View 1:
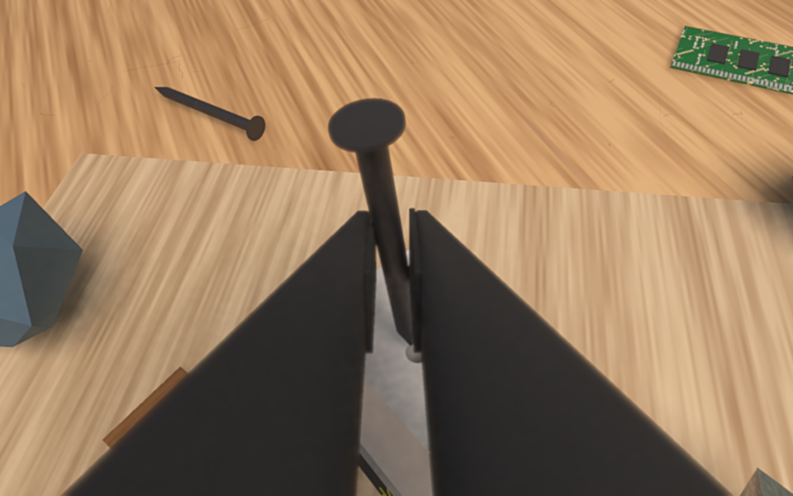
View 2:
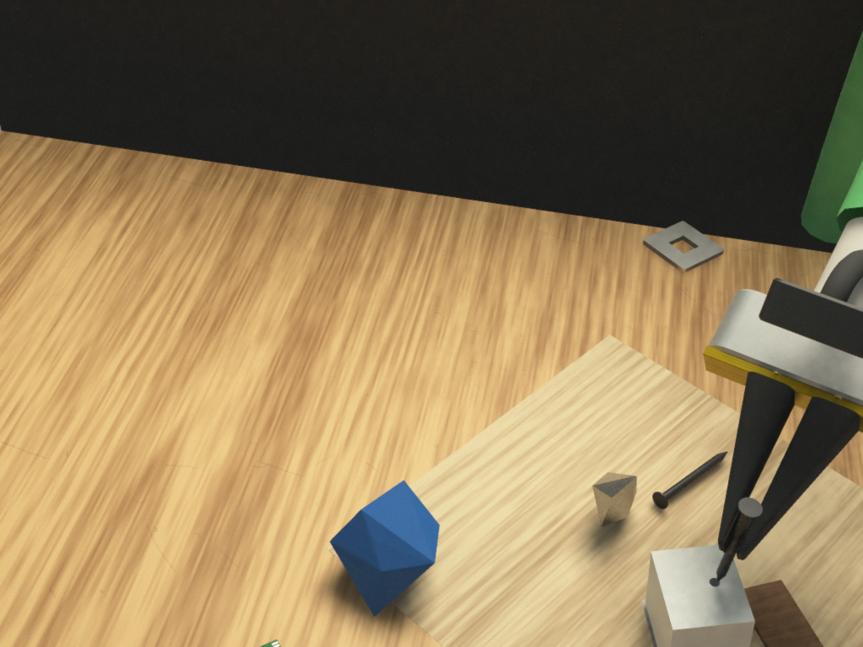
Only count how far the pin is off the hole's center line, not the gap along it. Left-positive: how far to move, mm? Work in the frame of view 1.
-2 mm
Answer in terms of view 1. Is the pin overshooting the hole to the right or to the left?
left
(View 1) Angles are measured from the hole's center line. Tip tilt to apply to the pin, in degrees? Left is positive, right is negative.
+8°
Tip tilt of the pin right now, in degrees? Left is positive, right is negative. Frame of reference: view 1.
-8°
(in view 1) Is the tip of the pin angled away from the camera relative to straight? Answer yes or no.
yes
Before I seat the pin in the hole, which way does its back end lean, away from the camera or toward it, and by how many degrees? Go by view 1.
Toward the camera, by 2 degrees.
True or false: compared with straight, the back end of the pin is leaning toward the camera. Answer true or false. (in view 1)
true
